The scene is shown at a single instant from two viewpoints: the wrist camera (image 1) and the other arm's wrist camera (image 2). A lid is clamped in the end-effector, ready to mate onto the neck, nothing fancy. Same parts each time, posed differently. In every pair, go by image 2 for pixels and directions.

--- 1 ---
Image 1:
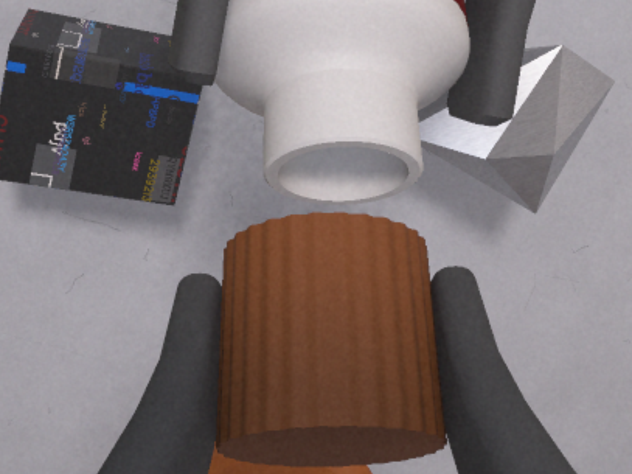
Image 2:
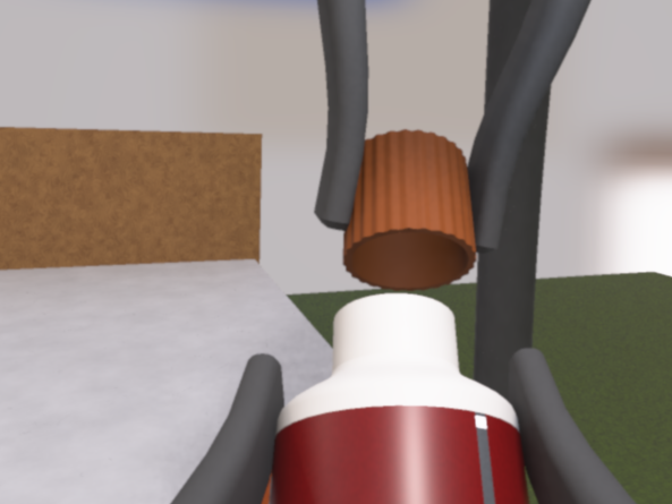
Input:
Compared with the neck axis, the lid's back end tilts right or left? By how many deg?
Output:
Right, 1 degree

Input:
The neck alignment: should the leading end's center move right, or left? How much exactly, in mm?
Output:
Left, 3.9 mm
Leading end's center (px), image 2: (409, 262)

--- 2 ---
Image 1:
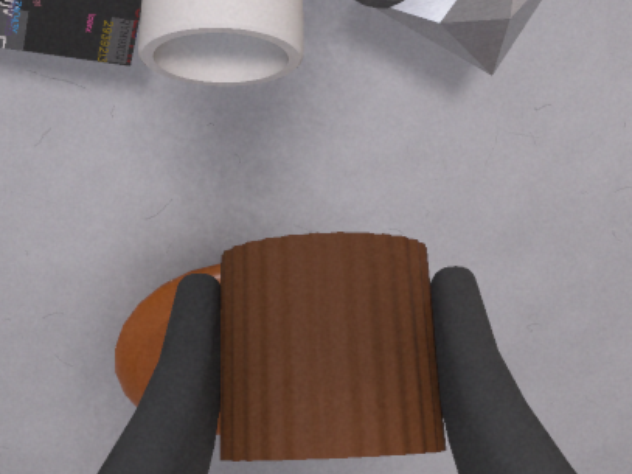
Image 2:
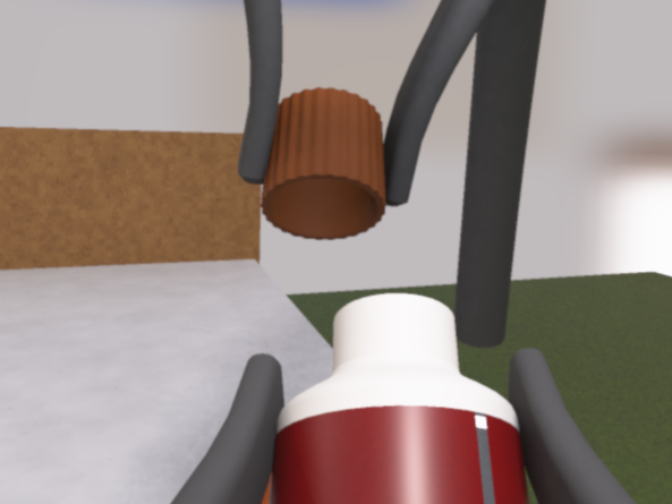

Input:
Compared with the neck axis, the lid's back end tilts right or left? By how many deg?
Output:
Left, 1 degree

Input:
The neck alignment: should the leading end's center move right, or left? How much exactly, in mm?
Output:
Right, 16.8 mm
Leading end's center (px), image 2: (323, 209)

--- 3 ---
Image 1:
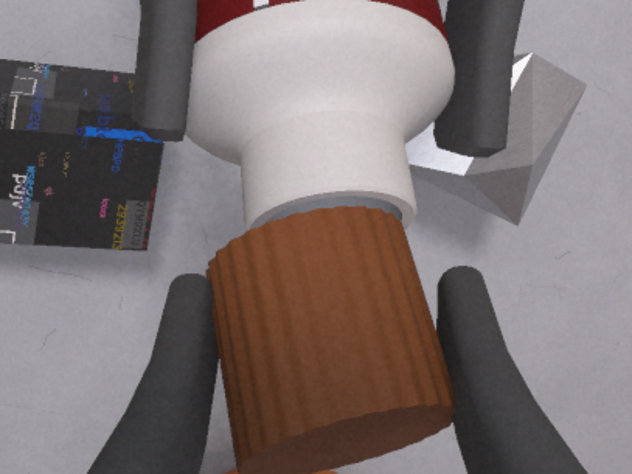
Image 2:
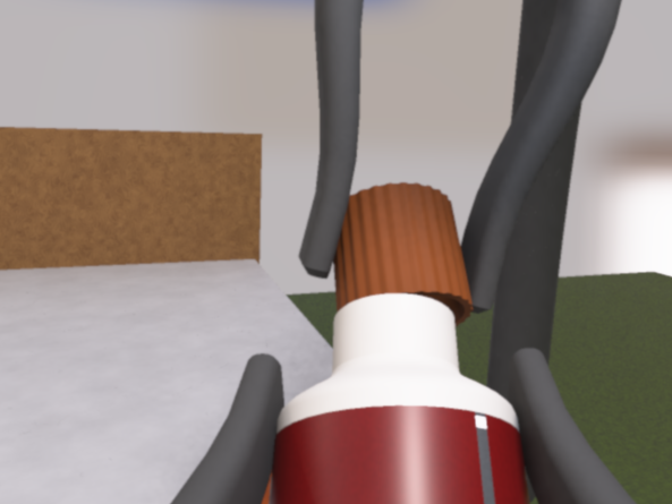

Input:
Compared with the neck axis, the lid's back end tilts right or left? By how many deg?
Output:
Left, 6 degrees

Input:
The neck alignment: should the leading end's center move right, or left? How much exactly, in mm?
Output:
Left, 2.6 mm
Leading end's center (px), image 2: (405, 318)
